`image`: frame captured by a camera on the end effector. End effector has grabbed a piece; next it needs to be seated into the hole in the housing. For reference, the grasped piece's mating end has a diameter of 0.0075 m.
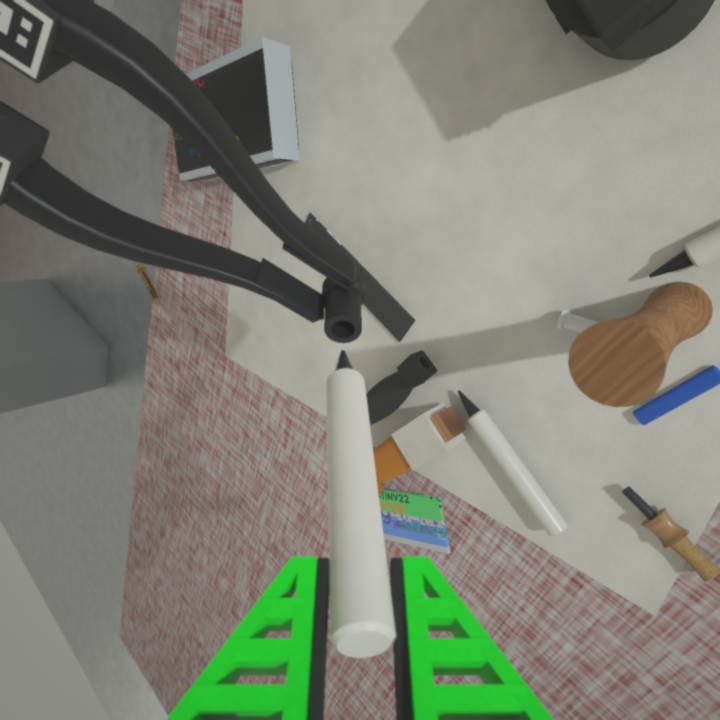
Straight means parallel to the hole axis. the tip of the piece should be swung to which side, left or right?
right

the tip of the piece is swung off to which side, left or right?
left

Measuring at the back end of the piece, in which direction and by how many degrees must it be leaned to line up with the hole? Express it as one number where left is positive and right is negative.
+2.6°

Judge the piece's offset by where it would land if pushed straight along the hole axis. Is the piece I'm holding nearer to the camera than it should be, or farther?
It's nearer than it should be.

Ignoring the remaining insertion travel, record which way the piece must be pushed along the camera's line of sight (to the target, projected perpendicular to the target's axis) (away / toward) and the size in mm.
Away, 4 mm

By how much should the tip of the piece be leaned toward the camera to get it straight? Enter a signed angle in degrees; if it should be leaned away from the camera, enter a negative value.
11.0°

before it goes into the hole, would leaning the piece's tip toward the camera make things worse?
no
